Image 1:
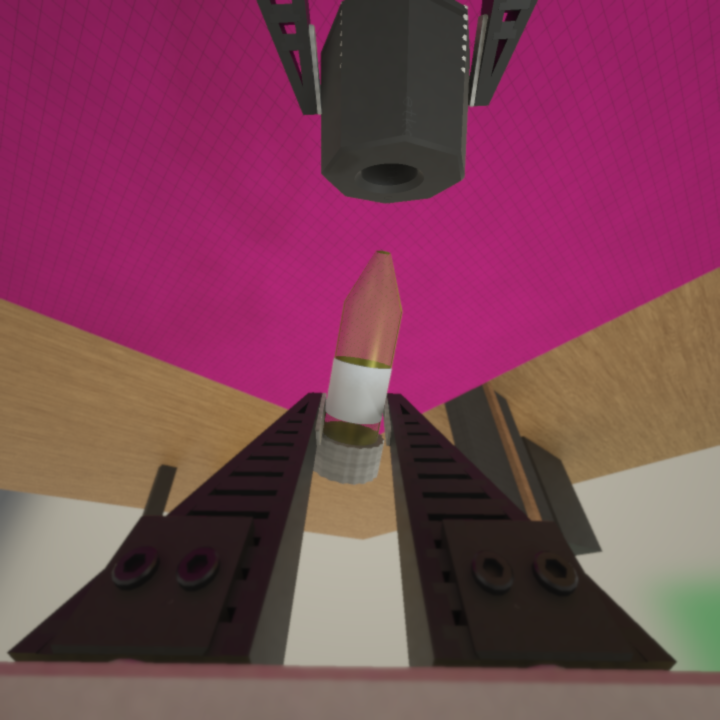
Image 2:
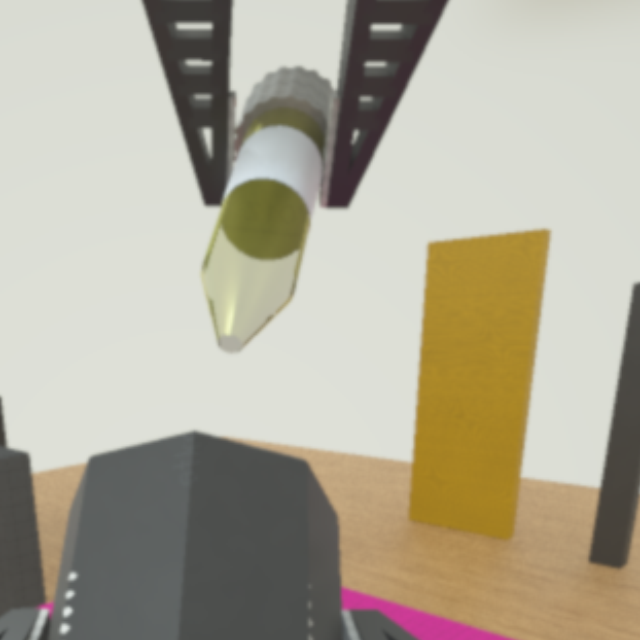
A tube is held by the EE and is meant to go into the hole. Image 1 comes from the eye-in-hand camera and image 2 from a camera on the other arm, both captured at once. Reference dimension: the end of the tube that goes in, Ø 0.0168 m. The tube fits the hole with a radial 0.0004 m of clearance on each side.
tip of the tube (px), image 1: [383, 252]
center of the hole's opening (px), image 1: [389, 180]
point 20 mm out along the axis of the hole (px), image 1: [387, 247]
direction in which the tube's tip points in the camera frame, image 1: [0.18, -0.98, -0.13]
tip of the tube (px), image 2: [230, 344]
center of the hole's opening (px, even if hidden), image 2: [209, 510]
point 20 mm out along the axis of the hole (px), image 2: [215, 413]
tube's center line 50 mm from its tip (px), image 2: [281, 160]
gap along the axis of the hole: 24 mm
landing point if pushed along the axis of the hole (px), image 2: [223, 467]
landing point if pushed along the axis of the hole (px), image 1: [385, 159]
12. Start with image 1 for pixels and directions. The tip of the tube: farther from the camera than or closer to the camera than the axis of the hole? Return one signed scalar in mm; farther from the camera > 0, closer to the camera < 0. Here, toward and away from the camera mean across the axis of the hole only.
-13
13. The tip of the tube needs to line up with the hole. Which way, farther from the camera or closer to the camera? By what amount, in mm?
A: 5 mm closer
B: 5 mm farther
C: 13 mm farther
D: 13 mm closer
C
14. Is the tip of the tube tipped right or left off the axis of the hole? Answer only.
right
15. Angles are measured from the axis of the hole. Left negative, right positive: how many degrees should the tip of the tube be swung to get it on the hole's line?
-9.7°
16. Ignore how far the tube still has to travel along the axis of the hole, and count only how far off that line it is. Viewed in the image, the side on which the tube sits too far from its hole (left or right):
Left
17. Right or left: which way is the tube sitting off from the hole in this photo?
left
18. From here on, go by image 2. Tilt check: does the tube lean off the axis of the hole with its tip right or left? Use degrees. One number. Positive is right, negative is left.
-9.7
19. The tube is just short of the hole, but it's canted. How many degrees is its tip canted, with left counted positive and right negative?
+9.7°
